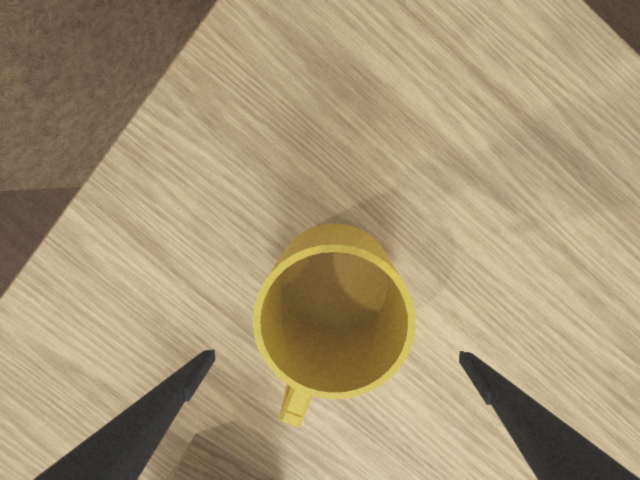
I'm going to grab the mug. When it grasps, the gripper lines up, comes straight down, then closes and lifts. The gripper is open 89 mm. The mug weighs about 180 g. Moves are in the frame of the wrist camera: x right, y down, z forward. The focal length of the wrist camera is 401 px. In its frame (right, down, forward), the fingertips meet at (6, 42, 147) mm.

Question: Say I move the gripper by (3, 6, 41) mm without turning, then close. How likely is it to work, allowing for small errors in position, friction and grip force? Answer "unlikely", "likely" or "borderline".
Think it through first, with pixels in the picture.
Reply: Open fingertips: (243, 341) and (433, 342)
Their height above the table: 78 mm
Way in: clear.
Between the pads: nothing. They close 2 mm short of it.
Answer: unlikely

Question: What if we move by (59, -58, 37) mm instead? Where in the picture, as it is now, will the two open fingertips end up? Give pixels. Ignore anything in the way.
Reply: (364, 206) and (560, 205)

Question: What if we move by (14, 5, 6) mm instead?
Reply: (256, 362) and (489, 364)

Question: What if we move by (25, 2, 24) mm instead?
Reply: (288, 342) and (497, 344)

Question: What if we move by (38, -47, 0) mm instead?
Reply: (316, 227) and (562, 226)

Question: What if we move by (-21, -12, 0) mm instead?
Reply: (159, 323) and (401, 324)

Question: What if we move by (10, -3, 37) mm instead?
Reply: (258, 324) and (452, 325)

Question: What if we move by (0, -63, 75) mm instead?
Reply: (250, 203) and (411, 202)
